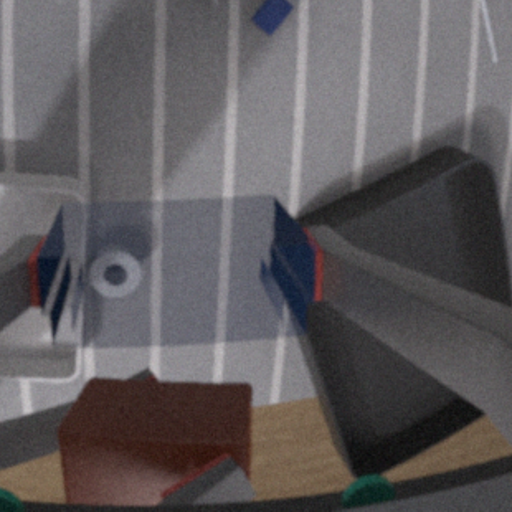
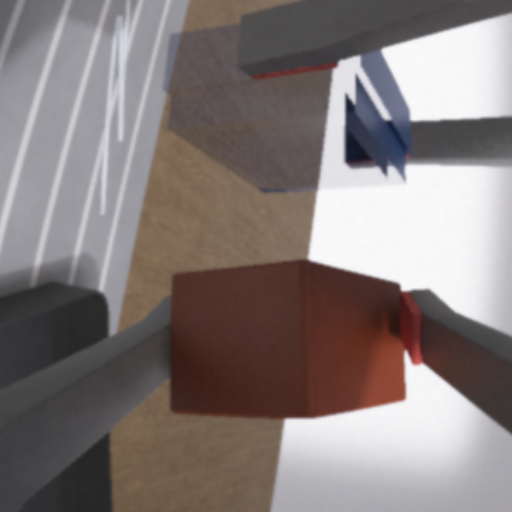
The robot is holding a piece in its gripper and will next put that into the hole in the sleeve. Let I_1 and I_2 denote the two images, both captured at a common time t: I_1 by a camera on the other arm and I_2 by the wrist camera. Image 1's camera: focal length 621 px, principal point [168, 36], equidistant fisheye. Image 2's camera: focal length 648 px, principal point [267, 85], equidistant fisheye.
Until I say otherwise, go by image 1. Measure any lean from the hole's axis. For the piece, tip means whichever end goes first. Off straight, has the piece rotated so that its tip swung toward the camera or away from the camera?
Away from the camera
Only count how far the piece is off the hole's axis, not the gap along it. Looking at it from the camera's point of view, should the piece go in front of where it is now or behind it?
behind
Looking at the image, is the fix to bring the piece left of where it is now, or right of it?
The fix is to bring it right.
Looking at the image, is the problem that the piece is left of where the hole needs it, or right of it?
It's left of it.
